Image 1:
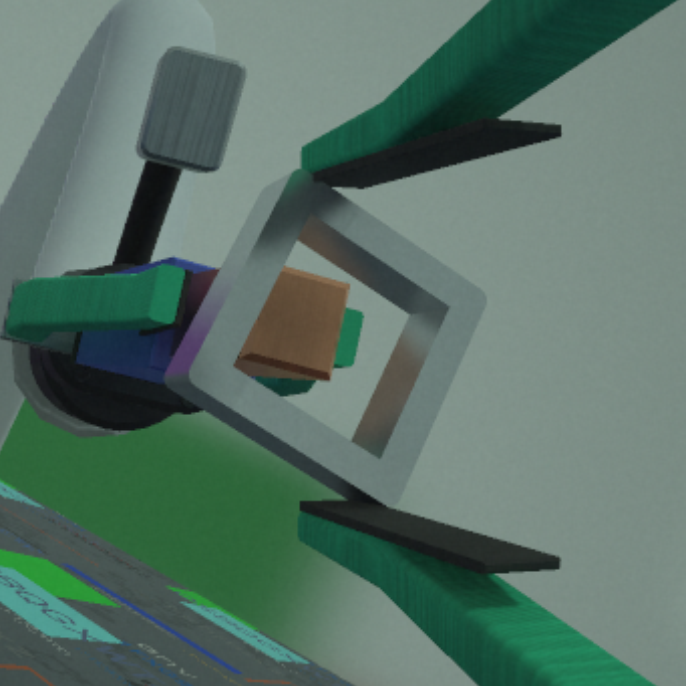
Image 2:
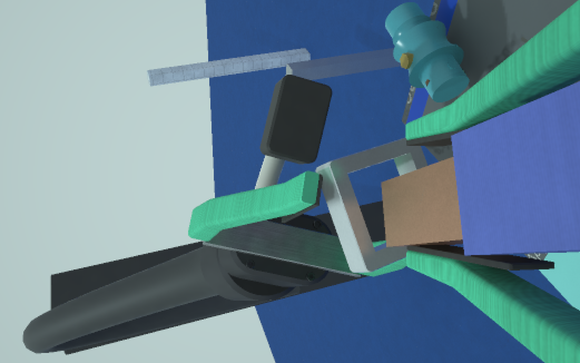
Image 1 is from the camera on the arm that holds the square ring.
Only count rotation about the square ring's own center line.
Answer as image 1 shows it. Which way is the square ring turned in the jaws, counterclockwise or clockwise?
clockwise
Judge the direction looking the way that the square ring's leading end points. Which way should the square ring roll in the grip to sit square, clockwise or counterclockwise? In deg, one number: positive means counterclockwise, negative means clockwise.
31
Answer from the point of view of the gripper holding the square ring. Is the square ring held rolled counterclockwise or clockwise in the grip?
clockwise
